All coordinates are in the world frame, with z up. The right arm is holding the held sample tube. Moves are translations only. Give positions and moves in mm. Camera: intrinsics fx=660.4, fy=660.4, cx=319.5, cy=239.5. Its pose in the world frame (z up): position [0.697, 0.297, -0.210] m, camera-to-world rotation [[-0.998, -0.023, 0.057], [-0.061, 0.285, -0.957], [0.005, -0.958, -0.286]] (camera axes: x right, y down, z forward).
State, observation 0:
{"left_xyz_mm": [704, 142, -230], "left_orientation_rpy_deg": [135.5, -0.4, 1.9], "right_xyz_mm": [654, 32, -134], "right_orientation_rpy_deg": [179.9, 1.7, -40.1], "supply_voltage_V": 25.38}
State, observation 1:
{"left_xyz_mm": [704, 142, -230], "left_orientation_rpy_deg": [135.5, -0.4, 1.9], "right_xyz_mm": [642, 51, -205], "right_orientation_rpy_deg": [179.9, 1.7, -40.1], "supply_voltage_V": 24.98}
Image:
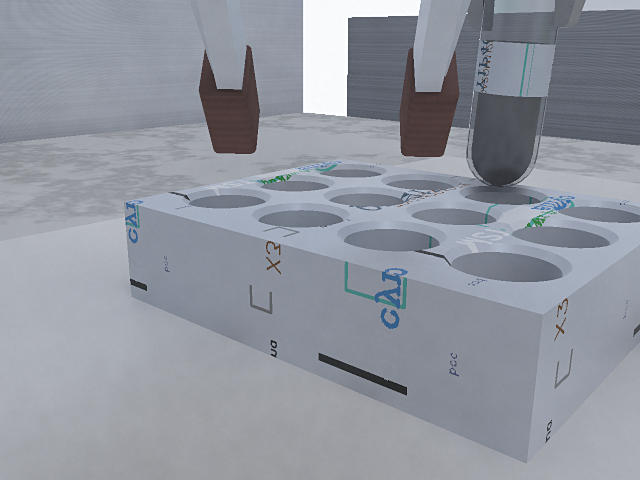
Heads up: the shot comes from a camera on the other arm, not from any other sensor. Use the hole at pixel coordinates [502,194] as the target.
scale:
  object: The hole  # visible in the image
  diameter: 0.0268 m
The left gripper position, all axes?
[704, 142, -230]

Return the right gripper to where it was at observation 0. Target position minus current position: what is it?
[12, -19, 71]
